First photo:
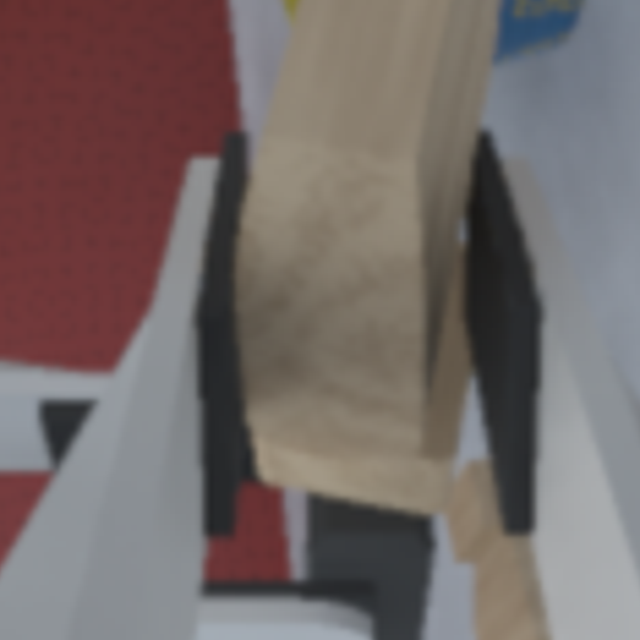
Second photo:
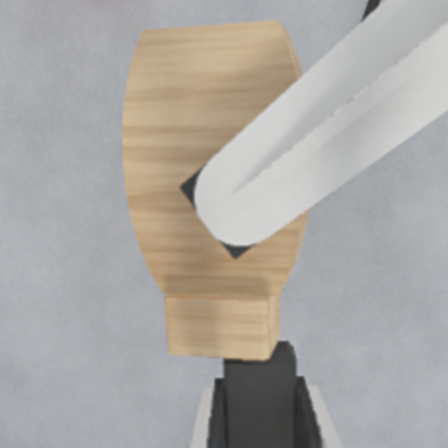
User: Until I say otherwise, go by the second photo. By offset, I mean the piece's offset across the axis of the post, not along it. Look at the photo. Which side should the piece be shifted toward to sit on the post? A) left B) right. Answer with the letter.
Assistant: B
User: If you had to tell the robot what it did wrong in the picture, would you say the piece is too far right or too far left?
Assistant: I'd say it's too far left.
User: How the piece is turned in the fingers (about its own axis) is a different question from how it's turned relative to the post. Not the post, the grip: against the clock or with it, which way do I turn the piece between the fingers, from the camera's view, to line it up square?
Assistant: against
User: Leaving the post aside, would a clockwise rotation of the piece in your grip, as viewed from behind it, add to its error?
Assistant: Yes
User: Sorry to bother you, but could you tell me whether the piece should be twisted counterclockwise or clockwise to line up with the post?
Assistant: Counterclockwise
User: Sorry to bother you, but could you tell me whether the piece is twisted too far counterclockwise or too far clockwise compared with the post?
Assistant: Clockwise
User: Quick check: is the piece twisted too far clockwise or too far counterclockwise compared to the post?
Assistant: clockwise
